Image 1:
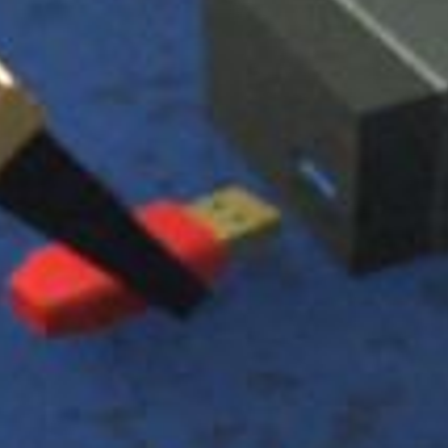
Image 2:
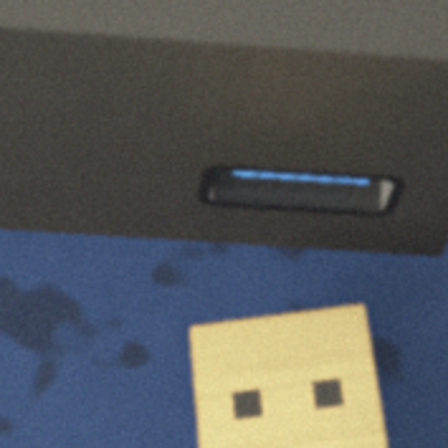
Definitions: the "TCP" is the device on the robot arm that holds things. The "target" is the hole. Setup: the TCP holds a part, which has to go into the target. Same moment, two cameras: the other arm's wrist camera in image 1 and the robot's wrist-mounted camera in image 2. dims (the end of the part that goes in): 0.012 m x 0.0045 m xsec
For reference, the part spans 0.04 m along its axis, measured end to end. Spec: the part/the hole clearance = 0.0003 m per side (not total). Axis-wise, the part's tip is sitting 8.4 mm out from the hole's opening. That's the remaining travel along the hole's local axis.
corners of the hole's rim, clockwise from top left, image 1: (294, 150), (334, 192), (333, 219), (293, 177)
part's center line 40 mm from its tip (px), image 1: (26, 308)
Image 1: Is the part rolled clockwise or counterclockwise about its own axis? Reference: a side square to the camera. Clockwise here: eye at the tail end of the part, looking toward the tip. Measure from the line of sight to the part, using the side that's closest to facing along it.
clockwise
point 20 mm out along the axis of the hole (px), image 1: (194, 219)
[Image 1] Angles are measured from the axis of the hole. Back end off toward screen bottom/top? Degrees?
Toward screen bottom, 5.0°
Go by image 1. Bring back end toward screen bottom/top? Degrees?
Toward screen top, 5.0°
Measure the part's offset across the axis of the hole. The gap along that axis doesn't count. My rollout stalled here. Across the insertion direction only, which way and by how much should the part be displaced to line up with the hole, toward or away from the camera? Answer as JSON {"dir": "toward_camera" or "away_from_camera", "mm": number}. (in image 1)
{"dir": "toward_camera", "mm": 2.8}
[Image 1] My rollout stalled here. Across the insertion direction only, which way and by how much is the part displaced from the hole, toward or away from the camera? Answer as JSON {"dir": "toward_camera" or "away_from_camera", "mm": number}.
{"dir": "away_from_camera", "mm": 2.8}
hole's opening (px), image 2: (300, 191)
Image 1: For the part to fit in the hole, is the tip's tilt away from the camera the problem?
Yes
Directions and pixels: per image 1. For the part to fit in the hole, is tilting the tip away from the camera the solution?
No
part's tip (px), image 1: (260, 212)
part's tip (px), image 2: (277, 323)
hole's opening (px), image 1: (313, 184)
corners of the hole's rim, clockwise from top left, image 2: (215, 169), (394, 181), (382, 211), (209, 200)
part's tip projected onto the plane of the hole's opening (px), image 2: (279, 208)
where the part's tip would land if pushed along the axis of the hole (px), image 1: (309, 197)
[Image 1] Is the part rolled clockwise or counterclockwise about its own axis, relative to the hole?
counterclockwise
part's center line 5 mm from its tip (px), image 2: (287, 398)
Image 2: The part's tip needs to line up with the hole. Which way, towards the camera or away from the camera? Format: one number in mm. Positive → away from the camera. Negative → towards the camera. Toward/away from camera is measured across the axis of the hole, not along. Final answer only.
-2.9
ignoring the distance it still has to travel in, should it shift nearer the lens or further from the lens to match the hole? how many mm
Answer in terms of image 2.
nearer the lens, 2.9 mm
